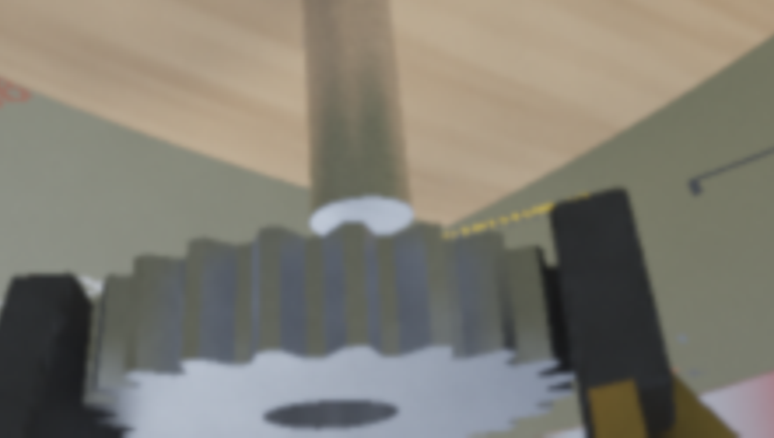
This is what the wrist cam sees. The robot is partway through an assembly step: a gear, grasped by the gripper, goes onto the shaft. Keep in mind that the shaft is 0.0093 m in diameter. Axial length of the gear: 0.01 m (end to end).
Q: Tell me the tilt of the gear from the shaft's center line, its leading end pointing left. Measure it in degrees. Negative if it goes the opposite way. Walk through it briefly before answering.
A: Leading end at (329, 309)
10 mm back along its center line: (331, 417)
If it were straight, that would be at (332, 417)
The difference has a component of 1.6 px left
At about 12.65 px/mm, that's 1.6 / 12.65 = 0.1 mm
Its rear end leans asin(0.1 / 10) = 1° that way, so its leading end points right
=> -1
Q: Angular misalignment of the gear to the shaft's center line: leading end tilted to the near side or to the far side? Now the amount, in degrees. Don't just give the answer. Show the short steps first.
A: If it were straight, the gear would be seen about 70° from end-on
It's seen about 71° from end-on
Its rear end leans 71 - 70 = 1° to the far side, so its leading end points to the near side
=> near side, 1°
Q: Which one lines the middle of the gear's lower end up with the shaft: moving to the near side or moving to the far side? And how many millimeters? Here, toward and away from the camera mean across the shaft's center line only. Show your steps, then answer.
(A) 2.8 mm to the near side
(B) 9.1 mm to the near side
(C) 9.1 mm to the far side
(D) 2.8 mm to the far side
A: Leading end at (329, 309), shaft at (361, 219)
Gap along the axis ≈ 9.9 mm
Pushed straight on, it lands at (325, 209)
Its miss has a component of 12.4 px to the near side
Scale that way ≈ 4.36 px/mm
Offset = 12.4 / 4.36 = 2.8 mm
=> D
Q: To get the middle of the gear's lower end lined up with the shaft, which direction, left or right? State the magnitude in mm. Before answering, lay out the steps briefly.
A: Leading end at (329, 309), shaft at (361, 219)
Gap along the axis ≈ 9.9 mm
Pushed straight on, it lands at (325, 209)
Its miss has a component of 36.3 px left
Scale that way ≈ 11.2 px/mm
Offset = 36.3 / 11.2 = 3.2 mm
=> right, 3.2 mm
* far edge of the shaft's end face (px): (362, 238)
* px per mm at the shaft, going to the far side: 4.3
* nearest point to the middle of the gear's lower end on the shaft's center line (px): (367, 317)
